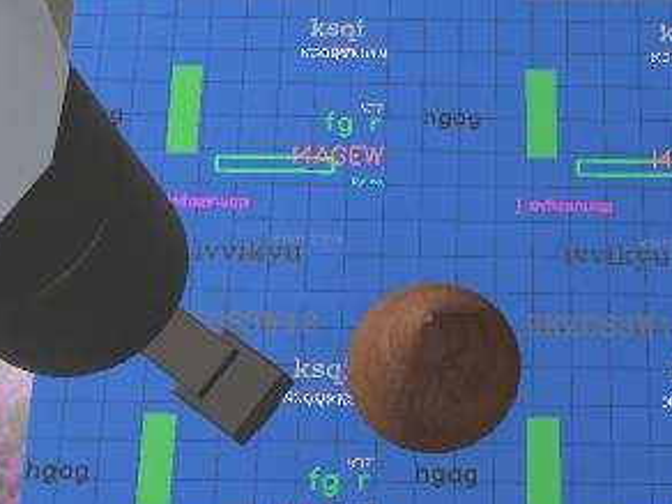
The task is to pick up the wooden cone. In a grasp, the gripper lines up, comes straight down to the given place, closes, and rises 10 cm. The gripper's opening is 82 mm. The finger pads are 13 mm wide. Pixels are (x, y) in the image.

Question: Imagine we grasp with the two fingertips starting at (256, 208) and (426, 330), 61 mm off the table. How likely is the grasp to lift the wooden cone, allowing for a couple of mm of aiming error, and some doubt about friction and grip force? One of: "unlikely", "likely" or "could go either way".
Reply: unlikely
